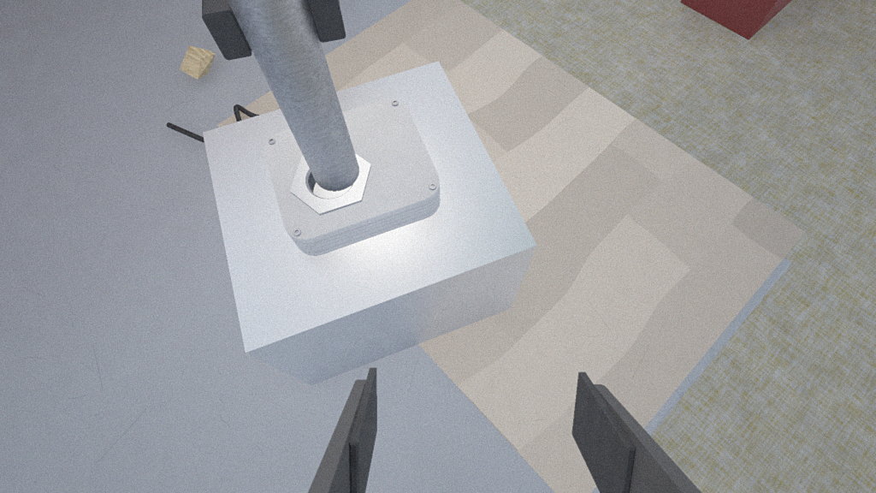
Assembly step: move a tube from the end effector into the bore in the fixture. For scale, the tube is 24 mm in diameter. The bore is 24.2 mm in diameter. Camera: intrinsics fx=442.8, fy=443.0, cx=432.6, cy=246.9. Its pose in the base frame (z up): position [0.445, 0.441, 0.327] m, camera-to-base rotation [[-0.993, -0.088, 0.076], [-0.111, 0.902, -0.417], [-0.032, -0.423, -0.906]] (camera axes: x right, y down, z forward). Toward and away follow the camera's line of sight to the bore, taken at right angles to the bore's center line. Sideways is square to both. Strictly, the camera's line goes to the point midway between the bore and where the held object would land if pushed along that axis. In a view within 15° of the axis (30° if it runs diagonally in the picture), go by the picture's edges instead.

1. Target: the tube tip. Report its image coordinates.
(336, 172)
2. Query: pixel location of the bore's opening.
(330, 177)
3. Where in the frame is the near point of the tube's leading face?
(344, 189)
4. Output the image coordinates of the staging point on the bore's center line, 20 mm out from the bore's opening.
(320, 153)
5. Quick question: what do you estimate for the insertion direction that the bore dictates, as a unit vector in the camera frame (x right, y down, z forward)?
[0.03, 0.42, 0.91]
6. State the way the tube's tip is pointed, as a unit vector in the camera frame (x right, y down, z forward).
[0.03, 0.42, 0.91]
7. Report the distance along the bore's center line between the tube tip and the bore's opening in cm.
0.0 cm
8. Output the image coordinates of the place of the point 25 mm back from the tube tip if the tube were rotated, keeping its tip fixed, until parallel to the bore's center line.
(324, 141)
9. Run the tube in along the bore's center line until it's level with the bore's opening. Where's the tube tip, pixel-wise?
(337, 172)
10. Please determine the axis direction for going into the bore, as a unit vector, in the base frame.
[0.00, 0.00, -1.00]
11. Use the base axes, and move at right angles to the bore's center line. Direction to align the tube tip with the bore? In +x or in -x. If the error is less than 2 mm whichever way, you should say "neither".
+x
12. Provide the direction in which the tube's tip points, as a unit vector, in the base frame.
[0.00, 0.00, -1.00]
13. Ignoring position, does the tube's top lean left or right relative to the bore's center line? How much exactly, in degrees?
0 deg
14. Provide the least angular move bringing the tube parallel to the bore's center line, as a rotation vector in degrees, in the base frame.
[0, 0, 0]
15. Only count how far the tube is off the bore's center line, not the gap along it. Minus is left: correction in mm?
-4 mm
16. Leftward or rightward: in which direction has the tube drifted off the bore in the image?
Rightward
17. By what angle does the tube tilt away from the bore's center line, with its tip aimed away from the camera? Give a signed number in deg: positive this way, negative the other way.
0
